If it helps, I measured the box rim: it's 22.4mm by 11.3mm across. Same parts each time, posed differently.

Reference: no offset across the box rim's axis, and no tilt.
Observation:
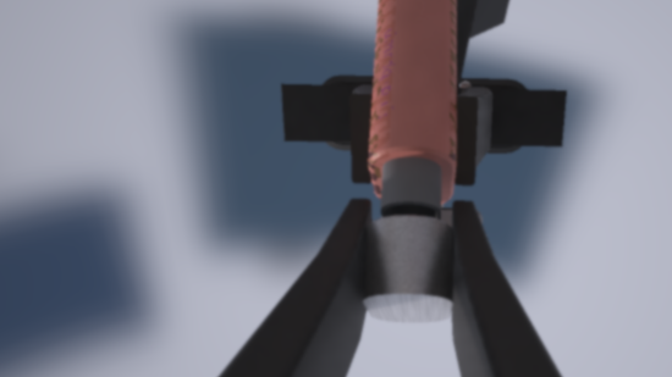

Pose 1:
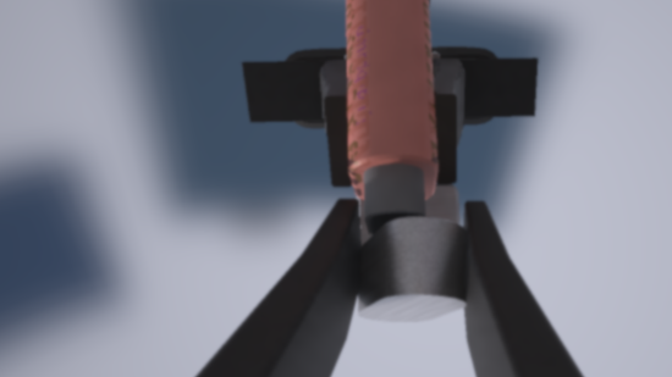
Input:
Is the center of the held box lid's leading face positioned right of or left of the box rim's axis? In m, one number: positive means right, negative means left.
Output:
0.003

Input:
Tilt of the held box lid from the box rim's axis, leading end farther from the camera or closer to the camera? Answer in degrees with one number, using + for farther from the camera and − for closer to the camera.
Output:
4.9

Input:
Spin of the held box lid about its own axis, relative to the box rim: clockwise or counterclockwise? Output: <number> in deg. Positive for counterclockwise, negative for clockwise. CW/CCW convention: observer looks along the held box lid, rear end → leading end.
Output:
-22.3

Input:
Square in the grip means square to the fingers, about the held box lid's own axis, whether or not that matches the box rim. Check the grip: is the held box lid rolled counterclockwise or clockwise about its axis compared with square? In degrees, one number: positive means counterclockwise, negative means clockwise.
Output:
-24.4
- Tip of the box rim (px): [396, 227]
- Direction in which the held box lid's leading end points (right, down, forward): [0.01, -0.95, 0.32]
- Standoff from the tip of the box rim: 0.003 m

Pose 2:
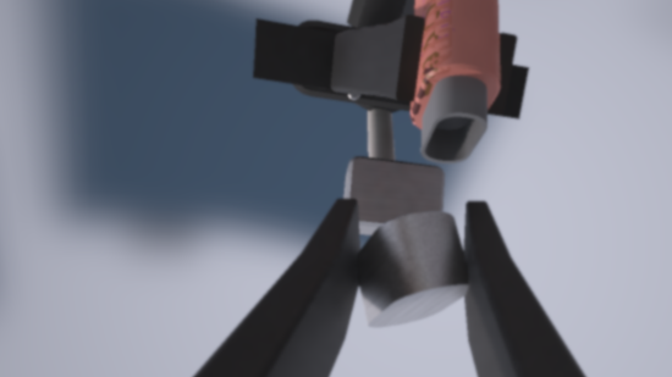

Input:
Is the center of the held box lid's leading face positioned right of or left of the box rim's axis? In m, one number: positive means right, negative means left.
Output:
-0.010

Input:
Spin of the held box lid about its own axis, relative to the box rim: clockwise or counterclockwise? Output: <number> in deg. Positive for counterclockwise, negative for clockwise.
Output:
-10.7

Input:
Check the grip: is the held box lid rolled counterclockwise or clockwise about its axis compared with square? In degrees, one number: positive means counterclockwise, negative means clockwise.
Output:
-23.5
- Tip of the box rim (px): [452, 140]
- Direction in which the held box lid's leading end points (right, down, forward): [-0.24, -0.92, 0.30]
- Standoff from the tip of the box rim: 0.024 m

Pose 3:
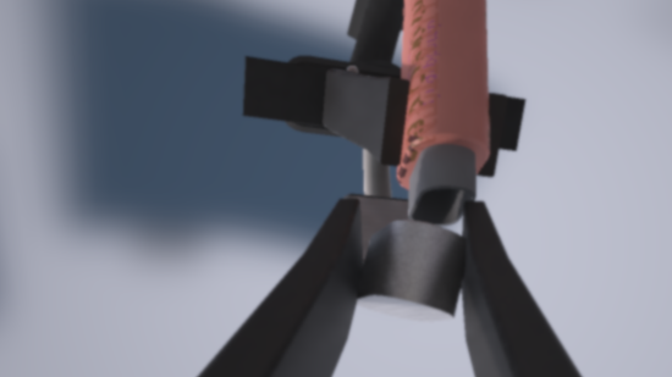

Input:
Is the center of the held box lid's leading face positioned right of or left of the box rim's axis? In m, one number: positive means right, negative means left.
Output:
-0.004

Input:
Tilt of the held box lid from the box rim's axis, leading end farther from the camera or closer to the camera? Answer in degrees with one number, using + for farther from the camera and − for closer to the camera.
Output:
-3.0

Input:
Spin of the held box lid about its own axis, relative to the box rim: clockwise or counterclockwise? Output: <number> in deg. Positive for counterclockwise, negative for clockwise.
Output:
-9.7

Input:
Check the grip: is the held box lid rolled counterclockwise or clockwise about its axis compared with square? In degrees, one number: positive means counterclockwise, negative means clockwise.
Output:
-21.6
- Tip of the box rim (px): [440, 208]
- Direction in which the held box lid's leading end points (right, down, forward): [0.23, -0.94, 0.27]
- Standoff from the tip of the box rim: 0.008 m

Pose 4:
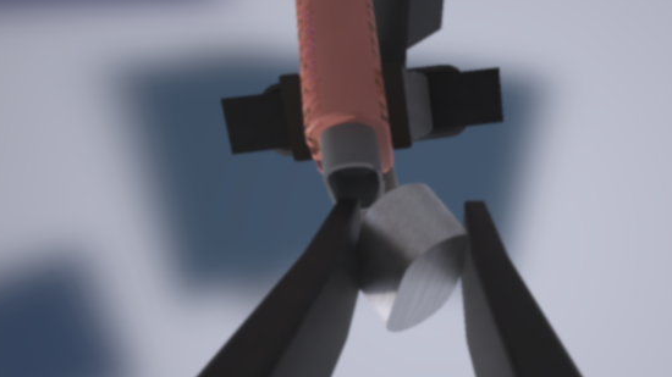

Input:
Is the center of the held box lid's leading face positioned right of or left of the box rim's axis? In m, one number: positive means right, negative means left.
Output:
0.006

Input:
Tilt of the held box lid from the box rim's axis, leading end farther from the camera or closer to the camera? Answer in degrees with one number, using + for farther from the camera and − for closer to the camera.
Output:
13.7

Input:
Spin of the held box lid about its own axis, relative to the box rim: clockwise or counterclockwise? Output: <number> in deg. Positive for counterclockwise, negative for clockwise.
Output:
-23.3

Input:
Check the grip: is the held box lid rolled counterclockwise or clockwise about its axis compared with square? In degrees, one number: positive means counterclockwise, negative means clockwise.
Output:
-17.9
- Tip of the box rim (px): [356, 189]
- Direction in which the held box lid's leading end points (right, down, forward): [-0.57, -0.69, 0.44]
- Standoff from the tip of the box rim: 0.012 m

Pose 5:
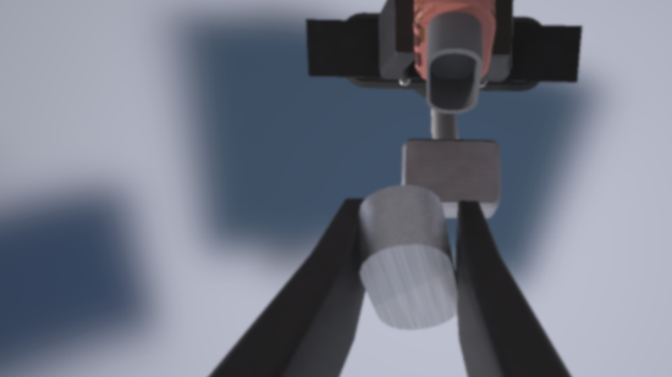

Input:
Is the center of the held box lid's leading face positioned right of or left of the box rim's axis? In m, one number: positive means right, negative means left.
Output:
-0.009

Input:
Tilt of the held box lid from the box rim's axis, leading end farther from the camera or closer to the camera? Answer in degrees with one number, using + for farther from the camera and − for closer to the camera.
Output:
21.0

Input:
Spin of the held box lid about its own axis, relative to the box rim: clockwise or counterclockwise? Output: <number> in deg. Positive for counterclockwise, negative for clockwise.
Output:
8.2

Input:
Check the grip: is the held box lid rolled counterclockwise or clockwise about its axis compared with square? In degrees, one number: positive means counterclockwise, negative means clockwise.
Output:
9.4
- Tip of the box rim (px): [453, 84]
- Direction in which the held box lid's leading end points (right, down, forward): [-0.11, -0.77, 0.63]
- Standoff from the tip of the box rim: 0.033 m

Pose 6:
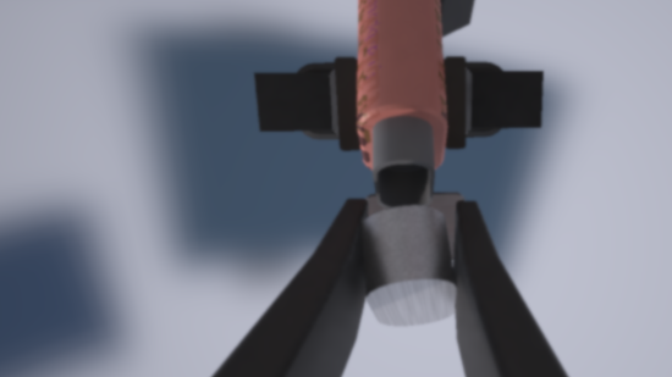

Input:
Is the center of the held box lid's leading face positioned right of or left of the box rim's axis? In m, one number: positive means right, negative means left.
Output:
0.000

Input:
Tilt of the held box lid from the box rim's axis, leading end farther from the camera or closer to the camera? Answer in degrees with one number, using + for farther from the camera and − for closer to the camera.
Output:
5.5

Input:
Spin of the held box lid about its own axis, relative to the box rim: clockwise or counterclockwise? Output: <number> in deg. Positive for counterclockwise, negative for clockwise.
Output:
4.7

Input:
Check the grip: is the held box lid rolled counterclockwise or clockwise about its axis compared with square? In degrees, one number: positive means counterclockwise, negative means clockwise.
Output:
3.5
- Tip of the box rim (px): [404, 188]
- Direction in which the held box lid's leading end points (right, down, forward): [-0.14, -0.90, 0.41]
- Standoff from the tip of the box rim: 0.009 m

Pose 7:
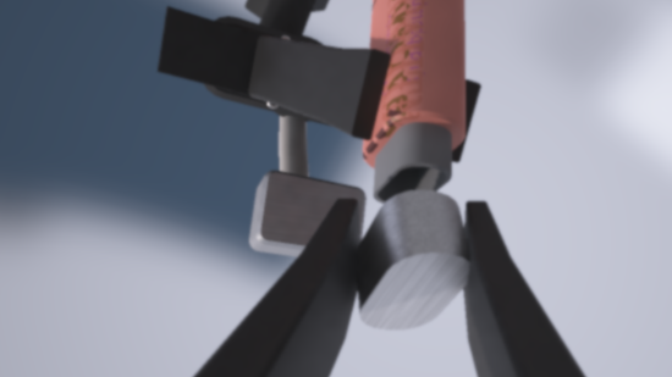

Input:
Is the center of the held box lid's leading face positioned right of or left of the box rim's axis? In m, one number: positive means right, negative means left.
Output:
-0.001

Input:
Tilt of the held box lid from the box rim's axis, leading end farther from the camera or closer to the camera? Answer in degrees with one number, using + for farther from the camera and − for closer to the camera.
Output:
17.5

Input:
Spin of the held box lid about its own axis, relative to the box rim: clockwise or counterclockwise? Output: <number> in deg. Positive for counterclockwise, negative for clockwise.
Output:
-0.6

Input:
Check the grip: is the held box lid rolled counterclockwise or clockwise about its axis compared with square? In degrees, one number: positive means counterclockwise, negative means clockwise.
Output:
-25.0
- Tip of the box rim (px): [410, 187]
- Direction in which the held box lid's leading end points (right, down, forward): [-0.15, -0.80, 0.57]
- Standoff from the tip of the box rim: 0.011 m
